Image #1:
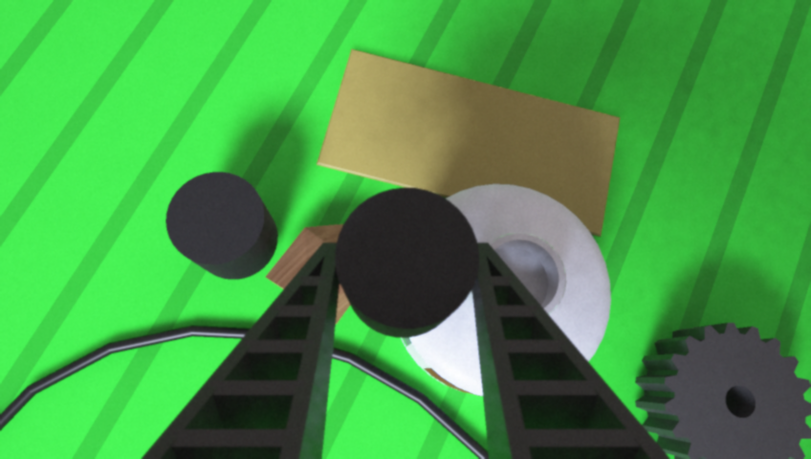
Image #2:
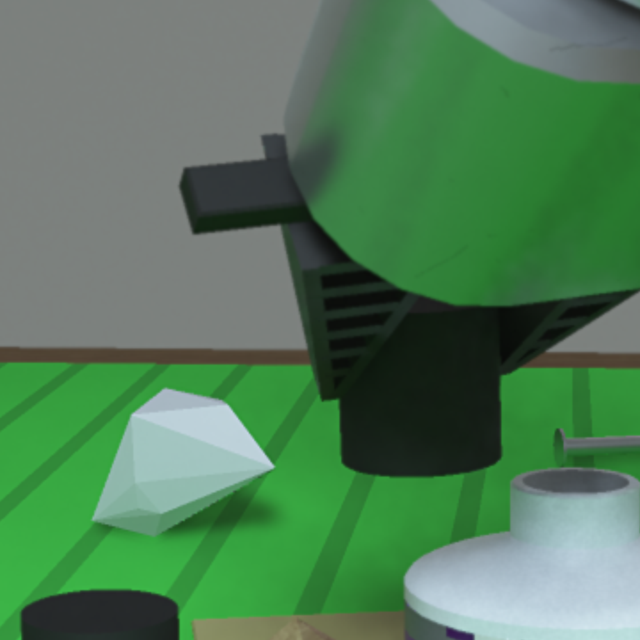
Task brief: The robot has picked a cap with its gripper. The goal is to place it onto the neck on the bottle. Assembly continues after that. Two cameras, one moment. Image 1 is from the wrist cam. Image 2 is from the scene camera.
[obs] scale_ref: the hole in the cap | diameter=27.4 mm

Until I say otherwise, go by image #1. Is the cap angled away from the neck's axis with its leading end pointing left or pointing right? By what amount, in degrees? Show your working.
Leading end at (402, 279)
30 mm back along its center line: (407, 256)
If it were straight, that would be at (411, 256)
The difference has a component of 4.2 px left
At about 4.75 px/mm, that's 4.2 / 4.75 = 0.9 mm
Its back end leans asin(0.9 / 30) = 2° that way, so its leading end points right
=> 2° right
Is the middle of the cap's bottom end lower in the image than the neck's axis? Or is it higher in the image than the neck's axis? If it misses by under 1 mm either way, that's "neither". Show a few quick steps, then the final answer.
Leading end at (402, 279), neck at (521, 276)
Gap along the axis ≈ 7.7 mm
Pushed straight on, it lands at (401, 283)
Its miss has a component of 8.5 px down in the image
Scale that way ≈ 3.6 px/mm
Offset = 8.5 / 3.6 = 2.4 mm
=> lower
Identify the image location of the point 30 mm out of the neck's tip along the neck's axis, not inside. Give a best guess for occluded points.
(556, 254)
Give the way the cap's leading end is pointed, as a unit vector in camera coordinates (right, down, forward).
[-0.04, 0.25, 0.97]
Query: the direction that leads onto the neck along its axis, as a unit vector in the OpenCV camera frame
[-0.07, 0.24, 0.97]
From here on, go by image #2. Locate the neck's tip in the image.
(575, 481)
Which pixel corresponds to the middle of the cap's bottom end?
(421, 459)
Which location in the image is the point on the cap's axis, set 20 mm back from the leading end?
(418, 354)
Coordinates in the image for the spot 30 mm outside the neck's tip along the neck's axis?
(578, 329)
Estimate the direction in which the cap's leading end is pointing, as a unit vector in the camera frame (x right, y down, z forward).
[0.03, 0.97, 0.24]
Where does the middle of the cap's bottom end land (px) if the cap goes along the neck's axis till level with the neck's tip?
(421, 499)
